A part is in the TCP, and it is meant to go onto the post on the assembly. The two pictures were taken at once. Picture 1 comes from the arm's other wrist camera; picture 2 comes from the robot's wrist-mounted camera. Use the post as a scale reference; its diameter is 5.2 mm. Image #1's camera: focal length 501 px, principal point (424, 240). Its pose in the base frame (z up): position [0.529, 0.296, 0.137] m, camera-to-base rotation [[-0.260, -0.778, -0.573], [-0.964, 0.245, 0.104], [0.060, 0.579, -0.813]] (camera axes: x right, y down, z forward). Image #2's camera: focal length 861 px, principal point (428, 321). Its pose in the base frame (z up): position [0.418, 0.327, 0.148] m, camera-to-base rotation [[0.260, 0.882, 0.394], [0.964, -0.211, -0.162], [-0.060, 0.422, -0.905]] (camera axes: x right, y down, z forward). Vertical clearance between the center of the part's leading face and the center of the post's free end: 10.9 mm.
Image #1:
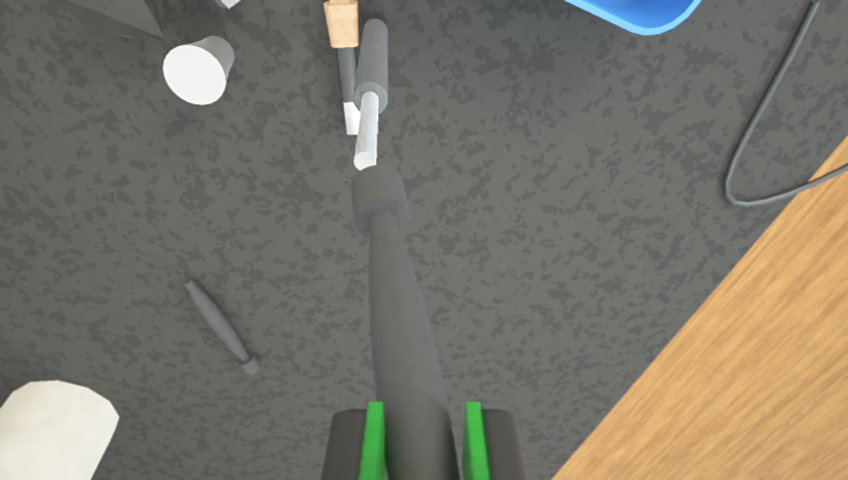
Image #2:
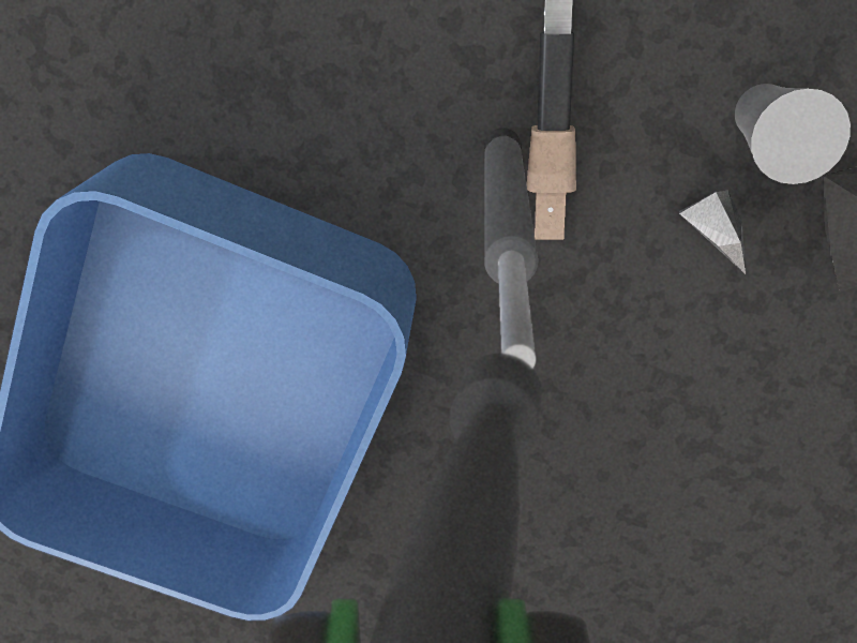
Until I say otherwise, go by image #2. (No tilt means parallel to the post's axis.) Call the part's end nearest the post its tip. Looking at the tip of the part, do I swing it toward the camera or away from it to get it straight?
Toward
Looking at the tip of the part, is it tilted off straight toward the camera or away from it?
Away
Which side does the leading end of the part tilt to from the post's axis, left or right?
Right
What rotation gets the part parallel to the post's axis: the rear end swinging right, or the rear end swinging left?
Right
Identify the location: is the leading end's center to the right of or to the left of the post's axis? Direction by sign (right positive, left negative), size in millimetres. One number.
-2.9
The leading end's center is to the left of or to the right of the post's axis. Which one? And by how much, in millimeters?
Left, 2.9 mm
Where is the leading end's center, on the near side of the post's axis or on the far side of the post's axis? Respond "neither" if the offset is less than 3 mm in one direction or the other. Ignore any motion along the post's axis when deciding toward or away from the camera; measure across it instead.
neither
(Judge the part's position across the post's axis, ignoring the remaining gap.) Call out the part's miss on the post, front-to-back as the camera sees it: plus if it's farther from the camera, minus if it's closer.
-0.7 mm
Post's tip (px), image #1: (365, 161)
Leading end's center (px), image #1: (376, 185)
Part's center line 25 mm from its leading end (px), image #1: (390, 269)
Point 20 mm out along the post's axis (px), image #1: (361, 205)
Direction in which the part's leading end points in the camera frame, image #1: [-0.17, -0.70, 0.70]
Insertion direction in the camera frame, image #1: [-0.06, -0.58, 0.81]
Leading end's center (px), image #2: (501, 391)
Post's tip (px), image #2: (518, 359)
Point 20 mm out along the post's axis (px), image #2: (524, 428)
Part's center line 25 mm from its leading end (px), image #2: (482, 464)
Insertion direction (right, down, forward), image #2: [0.06, -0.42, 0.90]
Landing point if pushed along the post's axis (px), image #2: (499, 356)
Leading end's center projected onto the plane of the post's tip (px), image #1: (377, 163)
